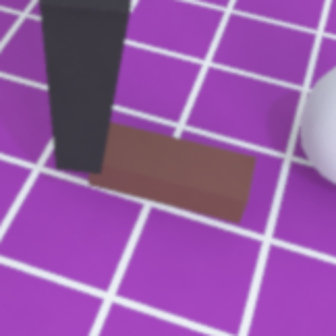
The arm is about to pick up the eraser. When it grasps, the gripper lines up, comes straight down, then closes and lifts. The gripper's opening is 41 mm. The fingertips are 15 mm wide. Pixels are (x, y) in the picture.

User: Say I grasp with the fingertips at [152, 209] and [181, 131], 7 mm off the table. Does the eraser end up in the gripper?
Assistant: Yes
